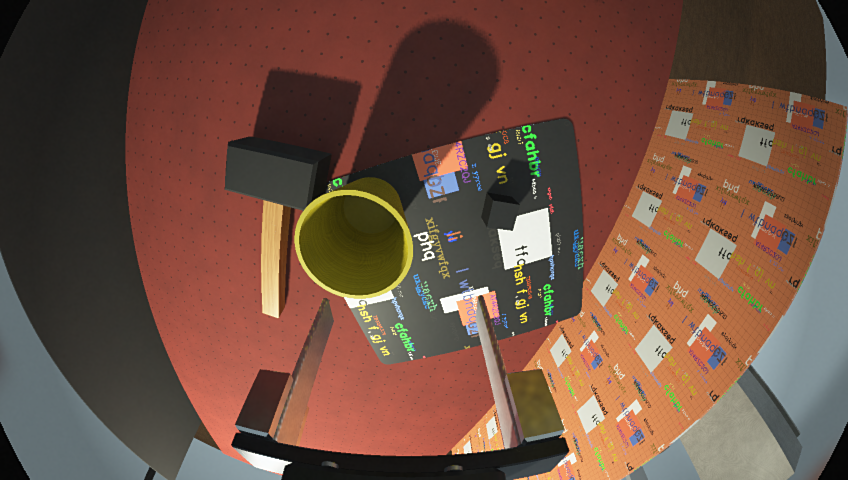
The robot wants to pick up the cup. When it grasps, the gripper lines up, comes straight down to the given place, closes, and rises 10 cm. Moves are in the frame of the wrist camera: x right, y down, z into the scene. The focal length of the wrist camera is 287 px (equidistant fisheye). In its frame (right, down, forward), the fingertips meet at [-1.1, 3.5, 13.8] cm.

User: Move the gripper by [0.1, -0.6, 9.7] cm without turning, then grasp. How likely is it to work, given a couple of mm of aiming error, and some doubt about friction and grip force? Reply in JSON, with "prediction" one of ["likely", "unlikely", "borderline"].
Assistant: {"prediction": "unlikely"}
